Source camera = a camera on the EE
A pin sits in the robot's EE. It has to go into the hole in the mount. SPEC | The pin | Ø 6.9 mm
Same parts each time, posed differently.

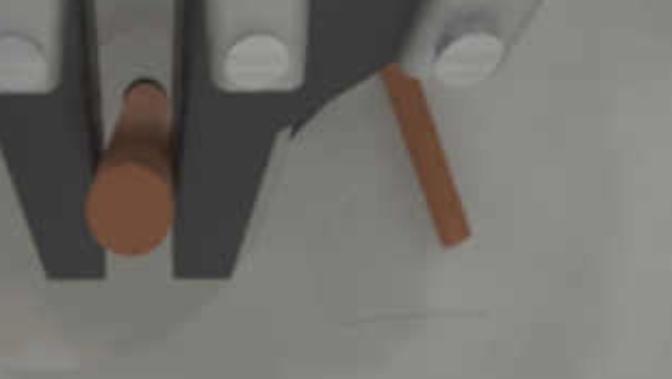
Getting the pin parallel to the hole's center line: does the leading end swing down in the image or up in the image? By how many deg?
1° up
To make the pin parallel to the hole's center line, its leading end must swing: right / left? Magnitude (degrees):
2° left
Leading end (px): (146, 110)
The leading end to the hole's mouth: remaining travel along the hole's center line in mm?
Hard to tell when looking along the axis: roughly 2 to 19 mm. A side view would help.

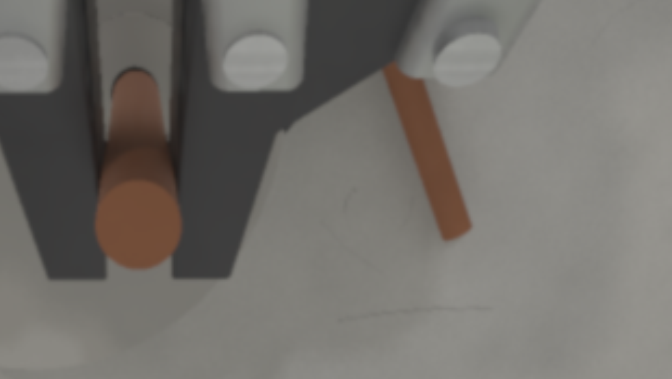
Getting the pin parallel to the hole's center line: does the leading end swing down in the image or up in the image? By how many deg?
0°
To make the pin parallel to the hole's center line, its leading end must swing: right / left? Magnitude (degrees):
0°
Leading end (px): (136, 97)
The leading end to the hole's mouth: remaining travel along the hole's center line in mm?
Hard to tell when looking along the axis: roughly 0 to 14 mm. A side view would help.

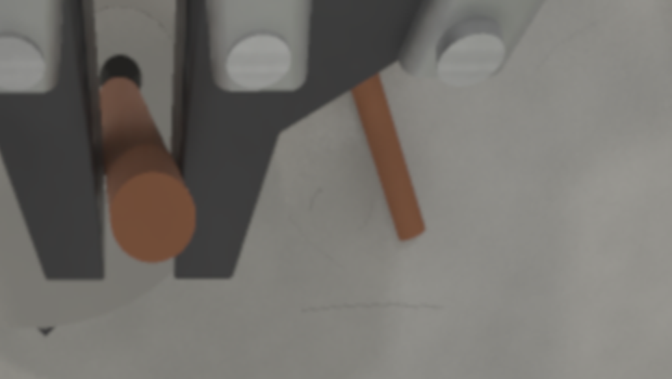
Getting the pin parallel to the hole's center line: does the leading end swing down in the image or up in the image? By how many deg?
0°
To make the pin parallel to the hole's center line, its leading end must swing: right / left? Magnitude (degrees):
3° right
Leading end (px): (119, 104)
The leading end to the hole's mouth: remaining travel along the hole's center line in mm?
Hard to tell when looking along the axis: roughly 17 to 35 mm. A side view would help.

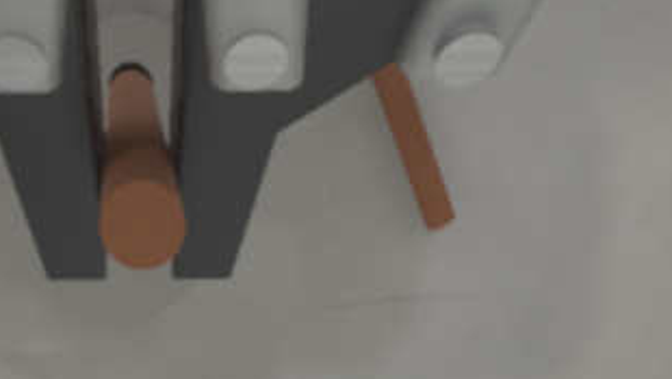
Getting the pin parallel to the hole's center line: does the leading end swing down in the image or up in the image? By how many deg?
0°
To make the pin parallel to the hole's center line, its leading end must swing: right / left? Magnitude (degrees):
0°
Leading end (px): (131, 97)
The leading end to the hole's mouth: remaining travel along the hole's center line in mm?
Hard to tell when looking along the axis: roughly 7 to 23 mm. A side view would help.

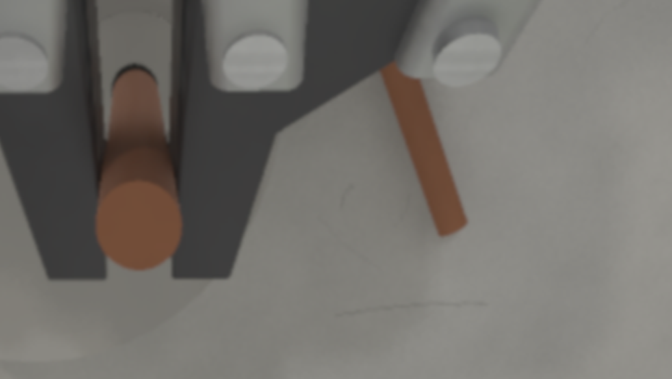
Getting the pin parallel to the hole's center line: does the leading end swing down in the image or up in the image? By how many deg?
0°
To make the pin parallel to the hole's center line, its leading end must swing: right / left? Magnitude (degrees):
0°
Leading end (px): (135, 97)
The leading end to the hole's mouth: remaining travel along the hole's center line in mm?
Hard to tell when looking along the axis: roughly 1 to 18 mm. A side view would help.

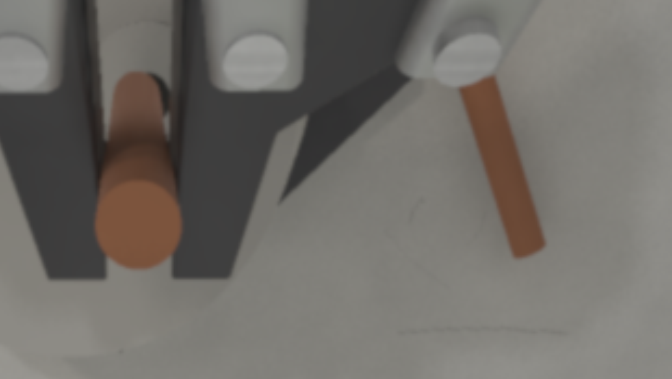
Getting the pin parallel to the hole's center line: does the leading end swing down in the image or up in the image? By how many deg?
1° up
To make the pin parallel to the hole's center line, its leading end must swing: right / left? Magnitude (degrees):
13° right
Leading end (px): (136, 97)
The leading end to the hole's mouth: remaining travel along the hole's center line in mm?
Hard to tell when looking along the axis: roughly 3 to 19 mm. A side view would help.

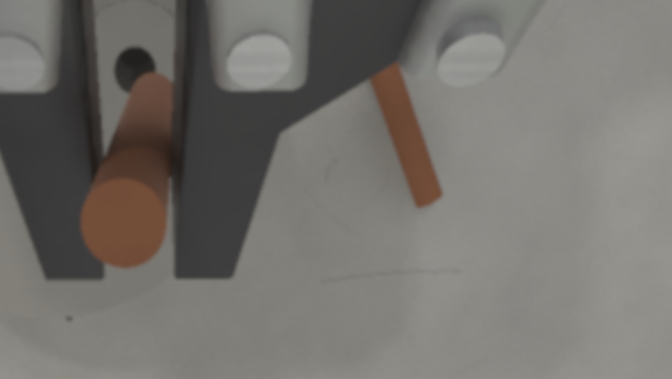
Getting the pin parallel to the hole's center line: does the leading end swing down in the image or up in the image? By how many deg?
1° up
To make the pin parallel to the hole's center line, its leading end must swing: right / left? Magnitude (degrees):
3° left
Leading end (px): (153, 99)
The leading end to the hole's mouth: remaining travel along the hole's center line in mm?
Hard to tell when looking along the axis: roughly 21 to 39 mm. A side view would help.

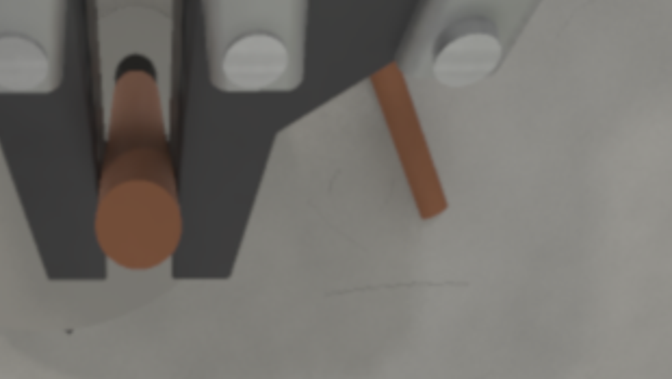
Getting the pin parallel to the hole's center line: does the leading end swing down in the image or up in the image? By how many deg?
0°
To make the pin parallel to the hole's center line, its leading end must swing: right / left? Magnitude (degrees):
0°
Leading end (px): (136, 97)
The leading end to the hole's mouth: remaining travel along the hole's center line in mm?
Hard to tell when looking along the axis: roughly 17 to 34 mm. A side view would help.
